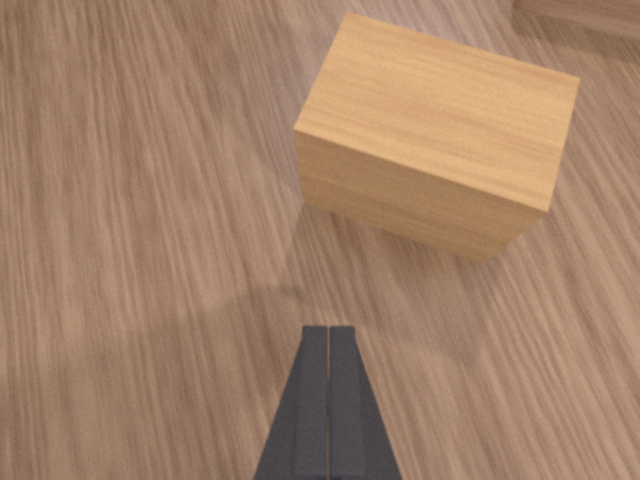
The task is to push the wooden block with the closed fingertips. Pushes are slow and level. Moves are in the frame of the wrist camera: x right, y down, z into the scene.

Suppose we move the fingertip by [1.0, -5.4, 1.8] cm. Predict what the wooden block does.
It slides, and turns clockwise by about 30° (seen from above).

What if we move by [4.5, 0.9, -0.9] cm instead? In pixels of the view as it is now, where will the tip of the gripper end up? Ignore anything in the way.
[515, 389]

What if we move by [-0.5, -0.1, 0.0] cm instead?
[307, 339]

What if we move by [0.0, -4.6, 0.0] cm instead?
[328, 165]

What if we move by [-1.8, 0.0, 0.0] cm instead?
[257, 343]

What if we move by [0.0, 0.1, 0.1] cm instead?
[328, 345]
